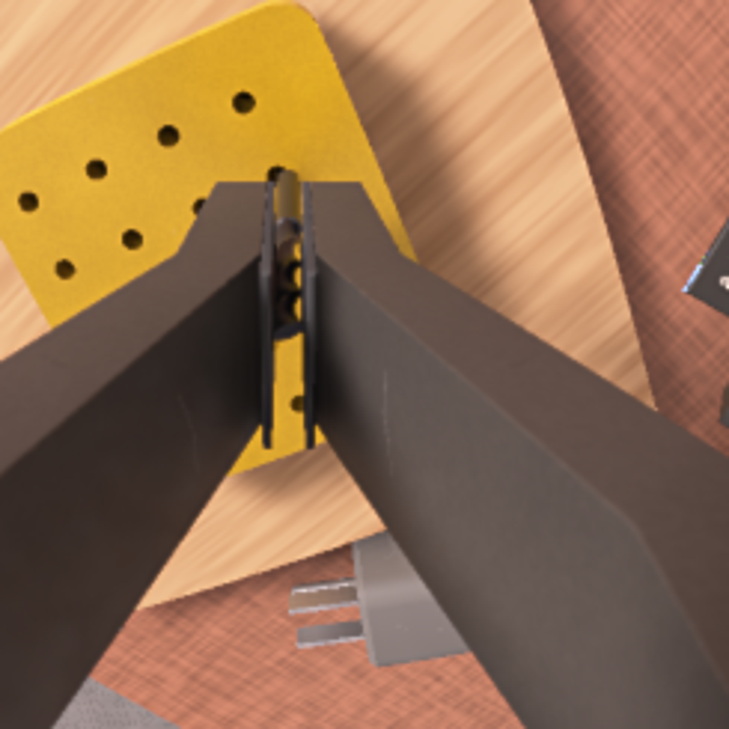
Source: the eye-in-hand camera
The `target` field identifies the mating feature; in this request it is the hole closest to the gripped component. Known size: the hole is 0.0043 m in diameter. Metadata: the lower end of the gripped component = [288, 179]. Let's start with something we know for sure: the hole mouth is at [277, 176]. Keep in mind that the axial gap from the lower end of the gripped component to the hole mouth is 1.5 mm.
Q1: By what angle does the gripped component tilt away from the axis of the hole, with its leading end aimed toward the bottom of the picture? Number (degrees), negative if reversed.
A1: 0
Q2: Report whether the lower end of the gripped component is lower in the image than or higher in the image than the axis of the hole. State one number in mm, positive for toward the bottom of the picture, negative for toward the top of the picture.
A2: 0.1
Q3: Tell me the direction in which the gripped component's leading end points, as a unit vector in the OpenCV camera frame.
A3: [0.00, -0.37, 0.93]
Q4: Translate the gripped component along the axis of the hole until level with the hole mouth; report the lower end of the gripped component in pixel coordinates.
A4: [288, 177]
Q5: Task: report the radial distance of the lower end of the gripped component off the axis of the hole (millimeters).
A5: 2.0
